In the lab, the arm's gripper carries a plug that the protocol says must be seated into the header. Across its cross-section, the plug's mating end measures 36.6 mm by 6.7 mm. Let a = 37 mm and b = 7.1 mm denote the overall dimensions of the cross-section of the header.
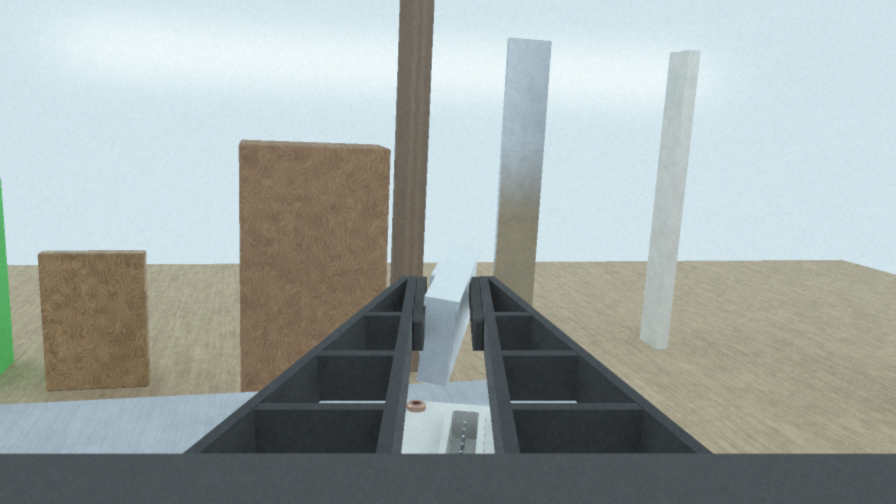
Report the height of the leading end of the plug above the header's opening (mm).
24.5
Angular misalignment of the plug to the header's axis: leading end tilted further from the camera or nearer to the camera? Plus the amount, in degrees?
6.6 degrees further
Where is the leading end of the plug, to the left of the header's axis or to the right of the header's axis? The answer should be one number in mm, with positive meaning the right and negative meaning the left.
-5.3
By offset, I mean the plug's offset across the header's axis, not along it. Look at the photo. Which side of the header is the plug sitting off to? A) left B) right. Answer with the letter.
A
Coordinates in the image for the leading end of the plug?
(444,348)
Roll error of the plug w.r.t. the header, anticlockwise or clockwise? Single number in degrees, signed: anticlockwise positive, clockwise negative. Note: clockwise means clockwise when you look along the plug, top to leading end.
-3.9
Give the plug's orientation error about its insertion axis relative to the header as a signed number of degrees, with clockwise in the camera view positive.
3.9°
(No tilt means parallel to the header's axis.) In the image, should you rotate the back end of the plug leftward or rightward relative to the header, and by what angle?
Leftward, 4.6°
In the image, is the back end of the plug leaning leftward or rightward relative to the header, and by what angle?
Rightward, 4.6°
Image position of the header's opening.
(461,441)
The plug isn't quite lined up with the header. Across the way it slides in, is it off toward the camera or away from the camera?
toward
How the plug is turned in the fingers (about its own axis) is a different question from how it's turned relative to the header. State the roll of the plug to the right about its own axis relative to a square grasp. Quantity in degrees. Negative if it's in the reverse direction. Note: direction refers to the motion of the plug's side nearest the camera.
-9.0
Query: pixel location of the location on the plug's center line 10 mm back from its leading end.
(450,309)
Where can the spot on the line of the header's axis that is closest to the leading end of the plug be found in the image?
(467,346)
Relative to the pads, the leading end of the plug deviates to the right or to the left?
left
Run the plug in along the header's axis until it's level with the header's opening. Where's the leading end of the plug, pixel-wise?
(440,445)
